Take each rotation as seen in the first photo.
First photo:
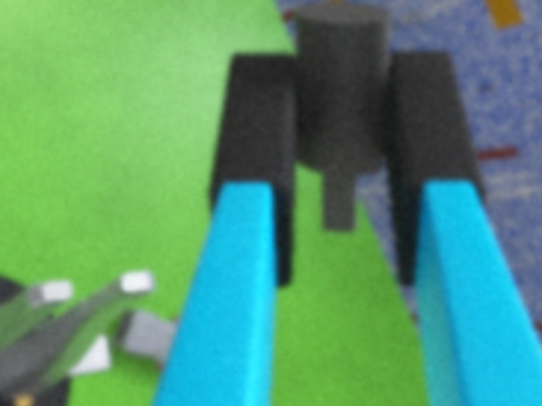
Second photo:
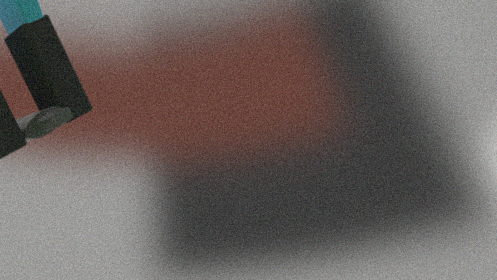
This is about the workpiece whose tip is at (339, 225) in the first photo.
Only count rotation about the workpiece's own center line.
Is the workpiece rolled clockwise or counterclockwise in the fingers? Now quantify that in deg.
clockwise, 7°
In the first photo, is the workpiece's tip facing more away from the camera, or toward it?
away
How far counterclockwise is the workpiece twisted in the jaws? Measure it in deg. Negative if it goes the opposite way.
-7
